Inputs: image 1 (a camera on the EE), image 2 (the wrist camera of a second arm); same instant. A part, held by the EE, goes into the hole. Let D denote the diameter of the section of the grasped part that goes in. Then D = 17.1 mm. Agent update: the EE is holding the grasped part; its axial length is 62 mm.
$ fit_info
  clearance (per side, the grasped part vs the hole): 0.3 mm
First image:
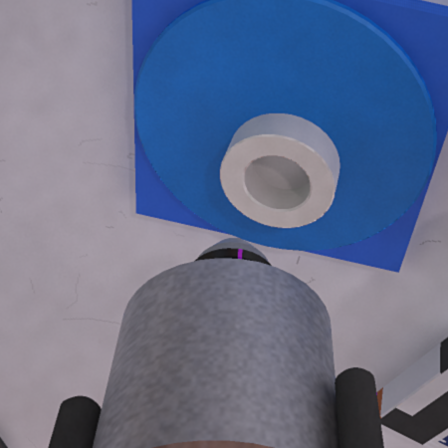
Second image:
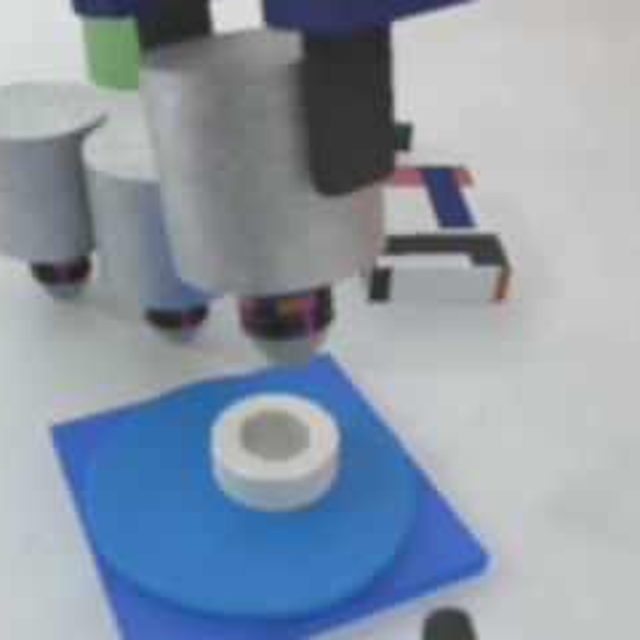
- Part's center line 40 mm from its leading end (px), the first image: (223,398)
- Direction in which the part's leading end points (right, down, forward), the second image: [0.11, 0.83, 0.55]
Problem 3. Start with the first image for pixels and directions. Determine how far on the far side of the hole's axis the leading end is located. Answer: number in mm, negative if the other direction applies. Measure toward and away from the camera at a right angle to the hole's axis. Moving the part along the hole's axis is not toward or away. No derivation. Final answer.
2.1
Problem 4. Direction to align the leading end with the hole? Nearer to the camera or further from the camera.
Nearer
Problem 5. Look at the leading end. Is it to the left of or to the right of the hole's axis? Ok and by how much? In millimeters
Left, 4.4 mm
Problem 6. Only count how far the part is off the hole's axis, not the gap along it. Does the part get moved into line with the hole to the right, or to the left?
right
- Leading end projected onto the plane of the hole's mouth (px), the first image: (258,184)
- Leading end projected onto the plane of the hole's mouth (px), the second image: (289,444)
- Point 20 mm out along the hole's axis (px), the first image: (260,235)
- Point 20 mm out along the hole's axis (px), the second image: (276,369)
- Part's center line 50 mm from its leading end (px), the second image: (263,117)
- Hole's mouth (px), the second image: (275,434)
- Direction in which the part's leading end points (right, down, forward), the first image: [-0.05, -0.63, 0.78]
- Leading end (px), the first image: (233,253)
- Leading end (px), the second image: (291,356)
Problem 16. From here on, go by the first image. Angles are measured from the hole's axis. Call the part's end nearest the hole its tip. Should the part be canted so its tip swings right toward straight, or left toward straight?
Right
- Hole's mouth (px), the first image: (276,184)
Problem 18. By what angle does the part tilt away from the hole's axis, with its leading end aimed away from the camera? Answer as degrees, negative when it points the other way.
4.4
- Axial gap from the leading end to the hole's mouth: 26.3 mm
